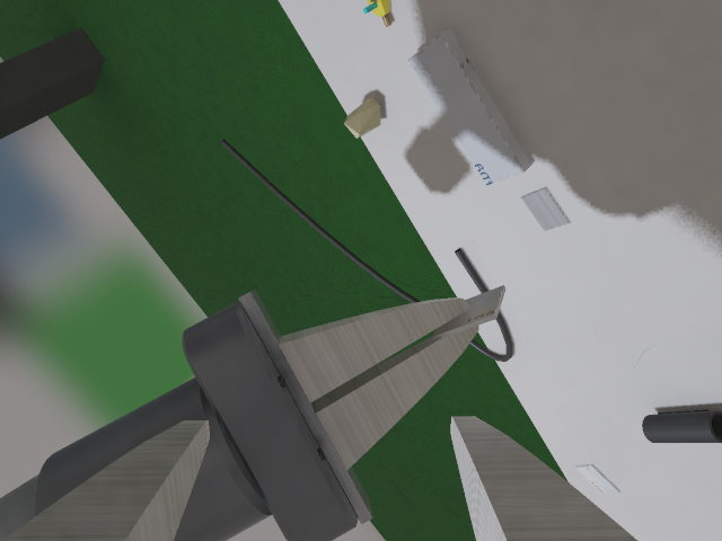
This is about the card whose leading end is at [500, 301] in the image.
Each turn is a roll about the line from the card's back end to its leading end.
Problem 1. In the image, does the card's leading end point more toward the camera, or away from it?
toward
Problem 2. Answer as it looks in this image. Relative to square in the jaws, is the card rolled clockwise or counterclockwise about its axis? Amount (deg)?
counterclockwise, 12 degrees
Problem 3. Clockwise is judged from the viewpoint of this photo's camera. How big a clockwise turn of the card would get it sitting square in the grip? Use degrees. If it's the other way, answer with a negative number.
12
